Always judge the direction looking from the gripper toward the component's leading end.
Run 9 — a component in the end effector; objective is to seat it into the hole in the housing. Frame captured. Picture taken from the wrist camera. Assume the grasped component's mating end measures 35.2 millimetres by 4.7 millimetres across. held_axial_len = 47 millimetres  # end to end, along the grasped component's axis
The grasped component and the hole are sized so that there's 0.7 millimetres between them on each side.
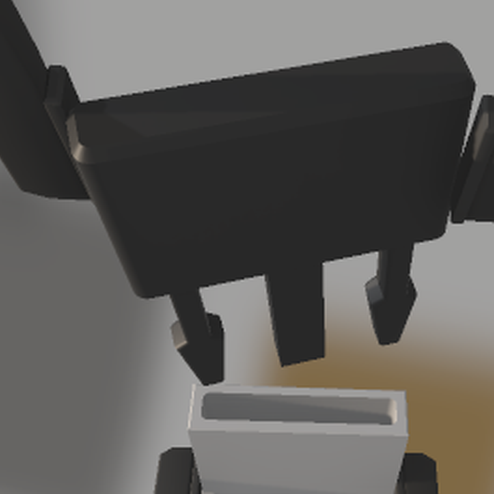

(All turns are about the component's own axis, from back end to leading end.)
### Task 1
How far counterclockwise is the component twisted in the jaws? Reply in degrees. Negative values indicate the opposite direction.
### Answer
15.5
